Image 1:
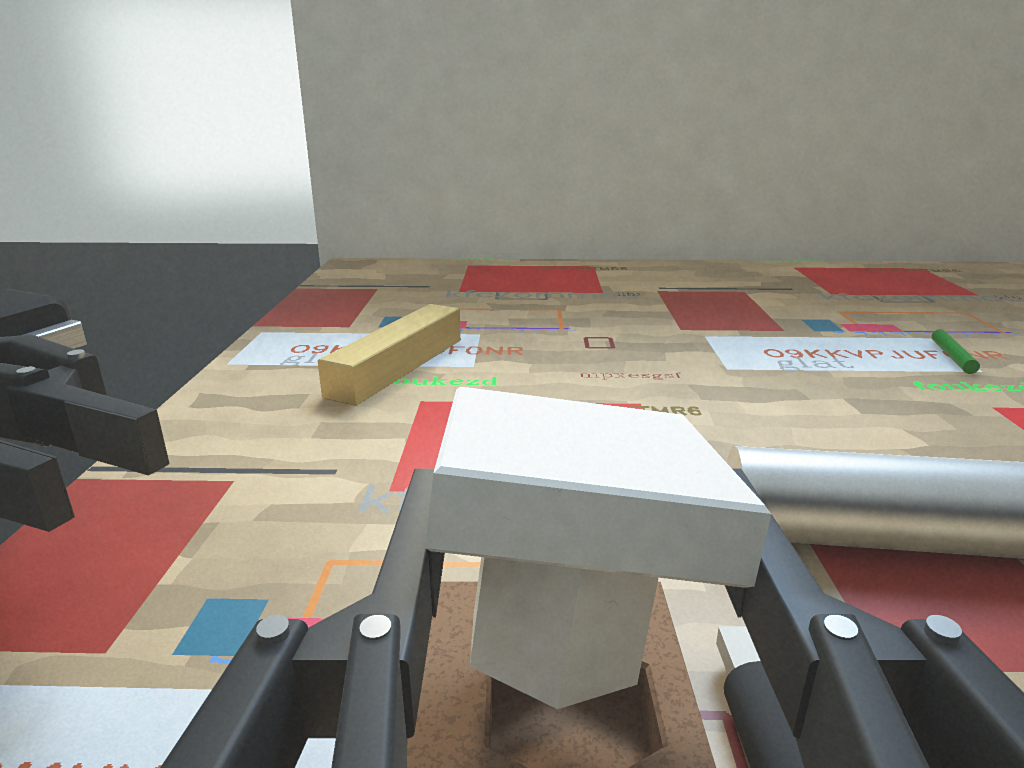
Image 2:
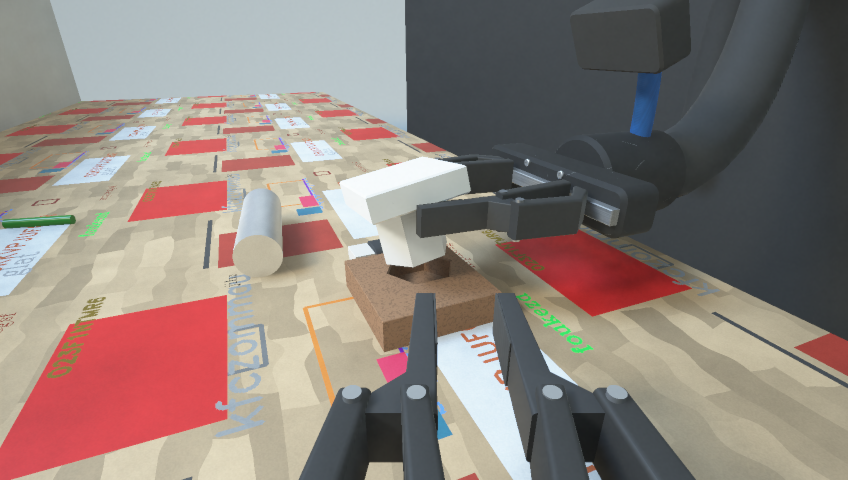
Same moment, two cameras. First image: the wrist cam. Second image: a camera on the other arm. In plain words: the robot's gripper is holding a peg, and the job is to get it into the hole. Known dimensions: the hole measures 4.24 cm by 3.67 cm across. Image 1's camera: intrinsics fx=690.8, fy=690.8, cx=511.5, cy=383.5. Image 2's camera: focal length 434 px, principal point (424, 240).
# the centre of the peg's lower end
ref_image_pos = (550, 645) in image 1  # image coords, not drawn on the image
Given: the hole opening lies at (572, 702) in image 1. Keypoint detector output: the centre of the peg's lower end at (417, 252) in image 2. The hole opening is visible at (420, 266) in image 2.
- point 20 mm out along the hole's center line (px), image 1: (575, 633)
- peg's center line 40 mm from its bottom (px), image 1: (578, 477)
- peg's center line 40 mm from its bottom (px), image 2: (402, 189)
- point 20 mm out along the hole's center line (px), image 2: (420, 237)
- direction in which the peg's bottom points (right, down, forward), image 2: [0.21, 0.91, 0.35]
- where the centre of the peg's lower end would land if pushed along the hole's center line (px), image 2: (417, 271)
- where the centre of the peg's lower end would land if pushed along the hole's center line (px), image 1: (549, 688)
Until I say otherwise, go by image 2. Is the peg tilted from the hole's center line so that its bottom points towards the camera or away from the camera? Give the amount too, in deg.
towards, 3 degrees
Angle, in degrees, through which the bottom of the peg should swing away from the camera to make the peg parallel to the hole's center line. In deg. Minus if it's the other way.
3
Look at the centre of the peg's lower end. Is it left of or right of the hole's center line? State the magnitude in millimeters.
left, 2 mm
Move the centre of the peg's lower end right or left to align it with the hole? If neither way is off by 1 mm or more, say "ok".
right
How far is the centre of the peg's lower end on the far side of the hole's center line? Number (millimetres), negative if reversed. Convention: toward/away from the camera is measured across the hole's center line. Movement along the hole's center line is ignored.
-6
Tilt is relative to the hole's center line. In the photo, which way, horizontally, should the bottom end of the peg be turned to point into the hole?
Left
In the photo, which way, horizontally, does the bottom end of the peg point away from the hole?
Right
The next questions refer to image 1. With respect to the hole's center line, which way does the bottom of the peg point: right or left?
left
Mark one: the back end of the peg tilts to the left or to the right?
right
